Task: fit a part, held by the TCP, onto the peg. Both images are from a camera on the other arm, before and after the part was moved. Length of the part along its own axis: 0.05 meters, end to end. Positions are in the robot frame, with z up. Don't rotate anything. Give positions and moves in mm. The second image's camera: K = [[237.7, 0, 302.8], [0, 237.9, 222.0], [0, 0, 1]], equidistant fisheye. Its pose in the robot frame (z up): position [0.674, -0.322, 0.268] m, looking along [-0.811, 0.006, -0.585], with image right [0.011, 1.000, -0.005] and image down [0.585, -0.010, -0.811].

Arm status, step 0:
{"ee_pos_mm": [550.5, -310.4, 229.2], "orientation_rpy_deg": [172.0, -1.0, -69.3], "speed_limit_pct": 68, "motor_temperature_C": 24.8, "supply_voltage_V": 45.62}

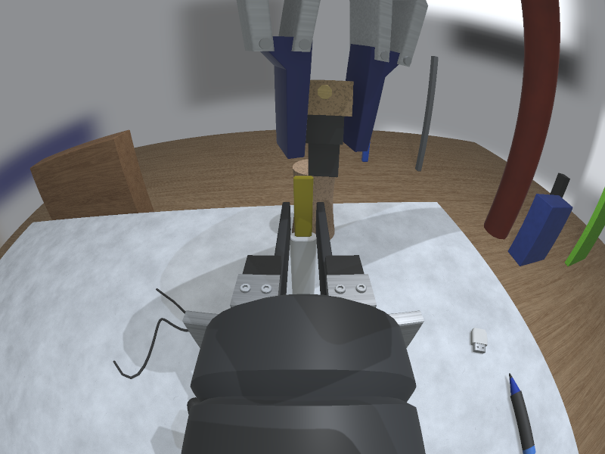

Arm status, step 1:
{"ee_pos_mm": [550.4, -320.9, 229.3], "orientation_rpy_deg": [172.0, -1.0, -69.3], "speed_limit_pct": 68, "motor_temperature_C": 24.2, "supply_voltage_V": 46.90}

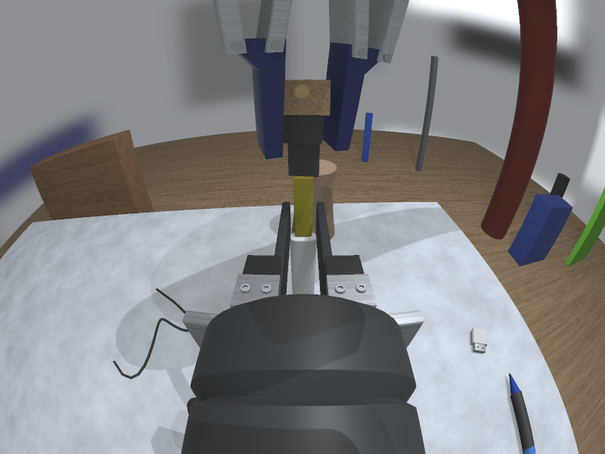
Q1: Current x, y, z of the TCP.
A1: [550.4, -320.9, 229.3]

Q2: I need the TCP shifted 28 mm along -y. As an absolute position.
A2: [550.4, -348.9, 229.3]
